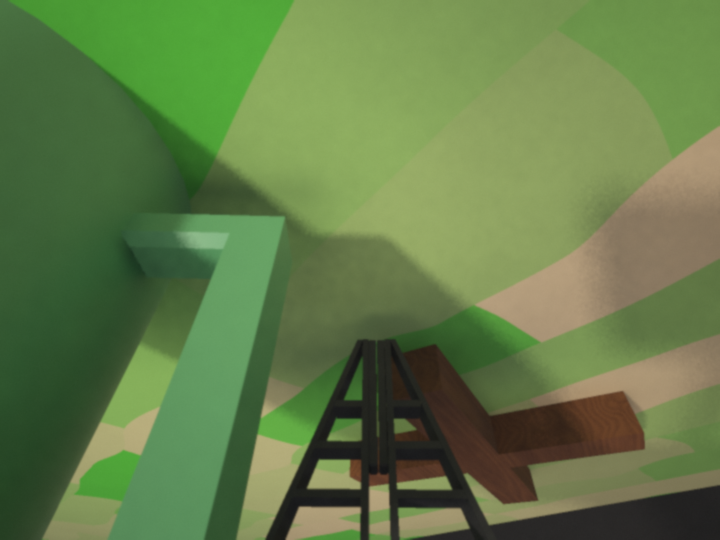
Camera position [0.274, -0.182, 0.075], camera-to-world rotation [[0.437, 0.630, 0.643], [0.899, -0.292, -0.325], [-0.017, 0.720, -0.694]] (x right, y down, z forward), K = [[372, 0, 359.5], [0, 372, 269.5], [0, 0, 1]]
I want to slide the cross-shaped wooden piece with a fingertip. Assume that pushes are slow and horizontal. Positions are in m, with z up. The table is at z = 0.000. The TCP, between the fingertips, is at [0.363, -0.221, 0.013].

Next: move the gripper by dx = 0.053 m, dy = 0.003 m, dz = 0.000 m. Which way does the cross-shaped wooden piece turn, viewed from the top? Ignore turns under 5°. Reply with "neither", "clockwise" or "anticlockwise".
neither
